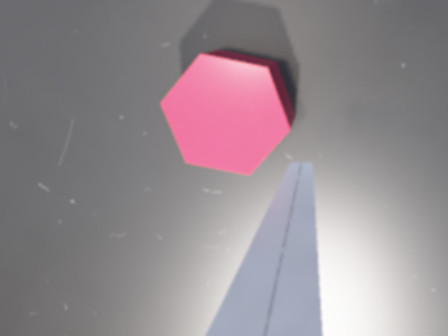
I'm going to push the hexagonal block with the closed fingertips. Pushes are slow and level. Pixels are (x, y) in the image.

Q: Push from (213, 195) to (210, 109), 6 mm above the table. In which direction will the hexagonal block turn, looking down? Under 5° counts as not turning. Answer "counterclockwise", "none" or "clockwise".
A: clockwise
